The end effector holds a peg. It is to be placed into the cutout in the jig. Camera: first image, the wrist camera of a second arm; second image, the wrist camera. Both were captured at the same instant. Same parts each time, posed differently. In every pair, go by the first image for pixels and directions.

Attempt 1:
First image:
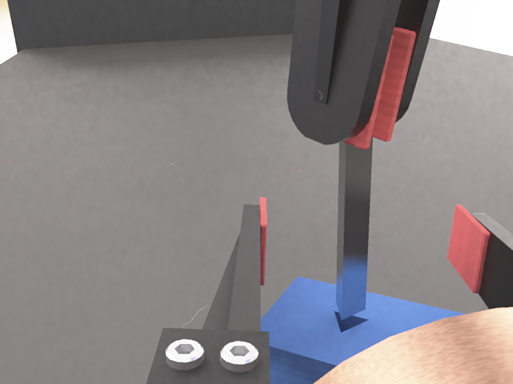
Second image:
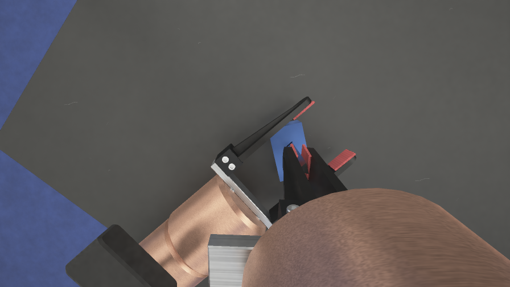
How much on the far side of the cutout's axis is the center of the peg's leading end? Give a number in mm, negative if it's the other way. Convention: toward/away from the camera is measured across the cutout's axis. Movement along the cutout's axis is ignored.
0

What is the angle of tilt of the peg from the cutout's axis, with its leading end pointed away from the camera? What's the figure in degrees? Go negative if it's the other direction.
0

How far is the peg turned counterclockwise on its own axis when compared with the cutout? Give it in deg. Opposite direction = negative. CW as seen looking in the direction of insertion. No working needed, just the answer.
0

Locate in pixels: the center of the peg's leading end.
(347, 310)

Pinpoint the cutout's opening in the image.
(348, 320)

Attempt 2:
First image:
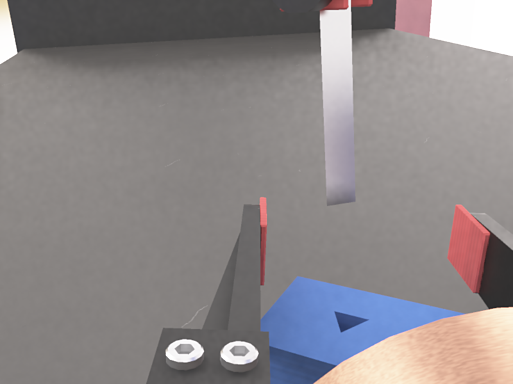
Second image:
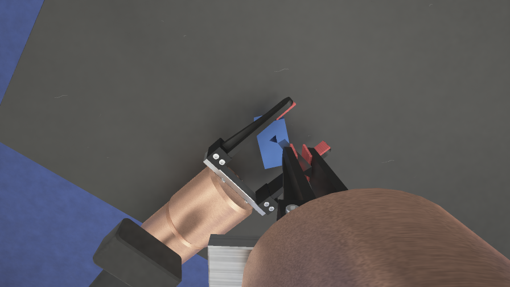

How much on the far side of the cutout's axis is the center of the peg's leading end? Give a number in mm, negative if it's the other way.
8

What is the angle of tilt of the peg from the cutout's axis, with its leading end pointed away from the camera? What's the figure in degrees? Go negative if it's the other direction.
-8

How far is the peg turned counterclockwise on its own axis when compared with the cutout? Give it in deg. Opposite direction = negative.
-13

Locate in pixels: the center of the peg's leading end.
(337, 201)

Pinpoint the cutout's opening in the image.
(348, 320)

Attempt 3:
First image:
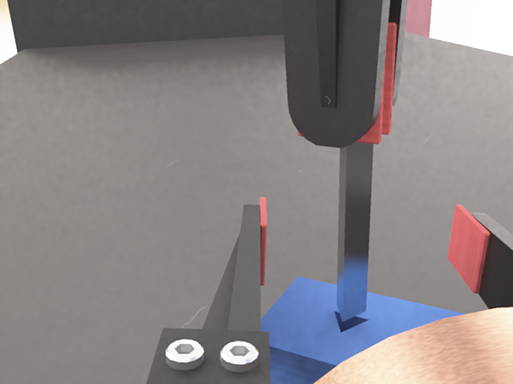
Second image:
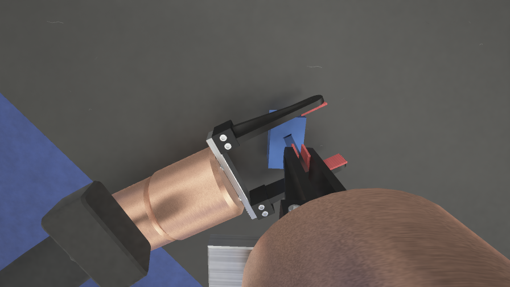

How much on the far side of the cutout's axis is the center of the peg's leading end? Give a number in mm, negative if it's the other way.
0

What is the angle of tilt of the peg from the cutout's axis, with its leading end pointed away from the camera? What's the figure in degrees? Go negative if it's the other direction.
0

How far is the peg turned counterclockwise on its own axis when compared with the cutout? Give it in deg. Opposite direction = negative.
0

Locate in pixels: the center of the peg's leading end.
(348, 312)

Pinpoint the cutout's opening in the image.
(348, 320)

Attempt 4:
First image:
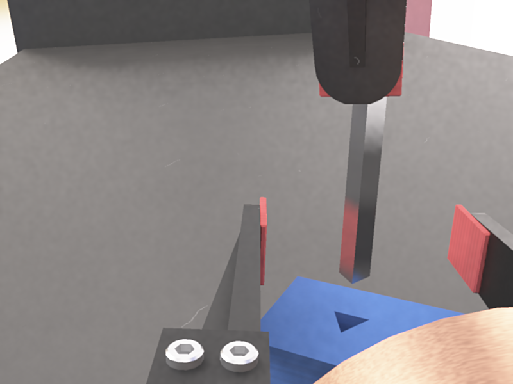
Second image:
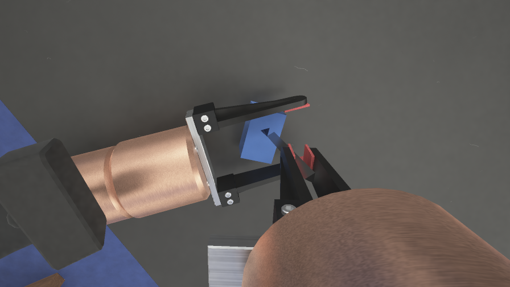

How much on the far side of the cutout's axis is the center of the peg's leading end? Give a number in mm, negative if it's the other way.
4

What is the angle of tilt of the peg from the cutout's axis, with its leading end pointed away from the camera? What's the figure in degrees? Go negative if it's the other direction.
-9

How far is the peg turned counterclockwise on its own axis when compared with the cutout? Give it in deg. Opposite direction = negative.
13

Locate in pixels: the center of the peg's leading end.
(353, 277)

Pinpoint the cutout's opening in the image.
(348, 320)

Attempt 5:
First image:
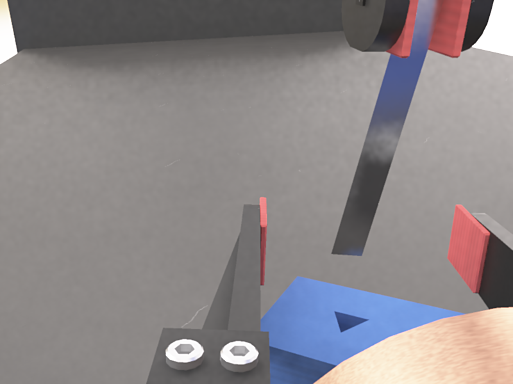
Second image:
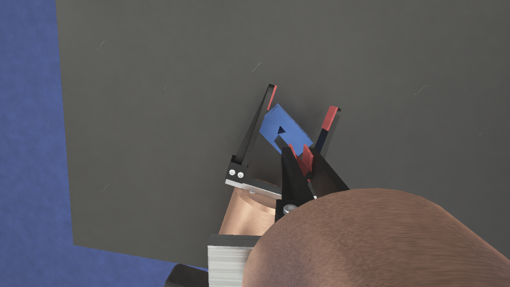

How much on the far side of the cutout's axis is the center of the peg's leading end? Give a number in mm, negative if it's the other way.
-4

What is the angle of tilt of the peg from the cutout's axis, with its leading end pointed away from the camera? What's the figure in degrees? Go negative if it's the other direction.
-2

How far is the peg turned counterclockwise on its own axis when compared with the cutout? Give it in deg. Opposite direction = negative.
-18

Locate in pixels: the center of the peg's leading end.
(342, 250)

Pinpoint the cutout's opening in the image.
(348, 320)
